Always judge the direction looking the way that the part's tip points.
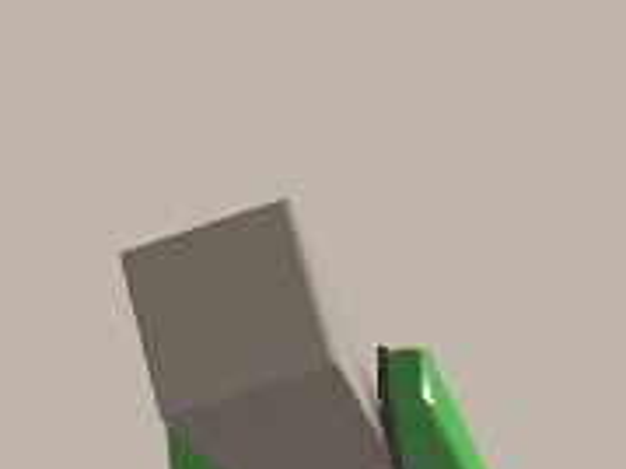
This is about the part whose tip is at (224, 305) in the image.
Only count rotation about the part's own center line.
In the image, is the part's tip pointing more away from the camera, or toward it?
Toward

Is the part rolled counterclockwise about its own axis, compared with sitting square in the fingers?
No
